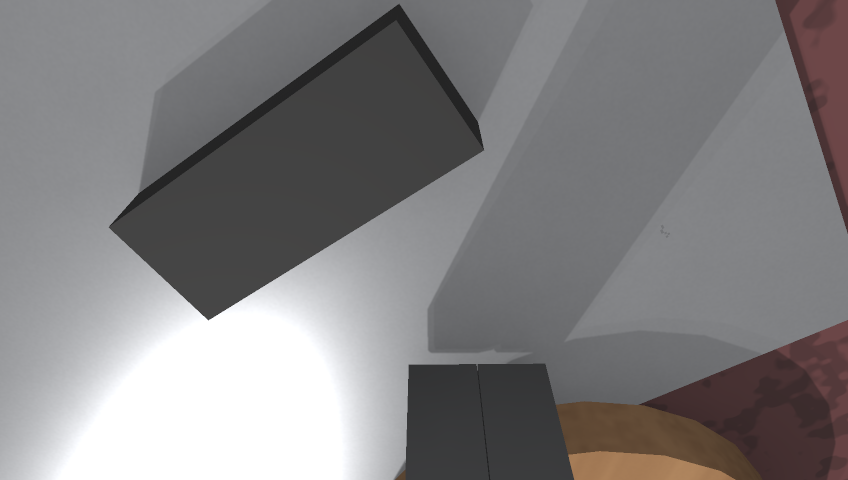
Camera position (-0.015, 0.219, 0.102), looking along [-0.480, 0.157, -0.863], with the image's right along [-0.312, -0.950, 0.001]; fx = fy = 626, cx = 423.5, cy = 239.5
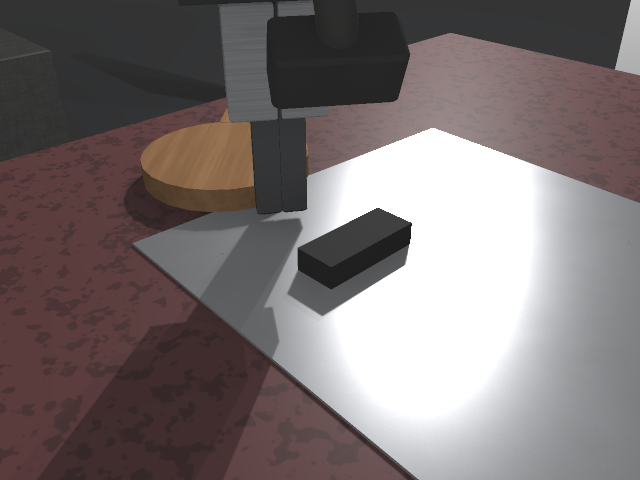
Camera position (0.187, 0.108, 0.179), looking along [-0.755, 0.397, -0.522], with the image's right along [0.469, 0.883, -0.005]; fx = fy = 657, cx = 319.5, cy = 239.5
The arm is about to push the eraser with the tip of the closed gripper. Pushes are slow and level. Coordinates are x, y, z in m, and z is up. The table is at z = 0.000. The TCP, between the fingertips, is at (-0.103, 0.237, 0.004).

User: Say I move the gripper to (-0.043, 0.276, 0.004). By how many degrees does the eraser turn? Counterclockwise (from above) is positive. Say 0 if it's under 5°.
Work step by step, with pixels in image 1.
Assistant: The push goes from (475, 377) to (153, 175).
In image 1, it goes mostly left.
The center of mass is at (296, 173). Projected to the push's height, it's at (298, 169).
The push's line passes below the center of mass.
Pushing left, below the center of mass, turns it clockwise.
Answer: -47

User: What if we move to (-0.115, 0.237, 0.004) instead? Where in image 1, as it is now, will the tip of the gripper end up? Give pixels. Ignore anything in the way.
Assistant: (490, 417)

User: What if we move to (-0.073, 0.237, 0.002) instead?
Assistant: (429, 250)
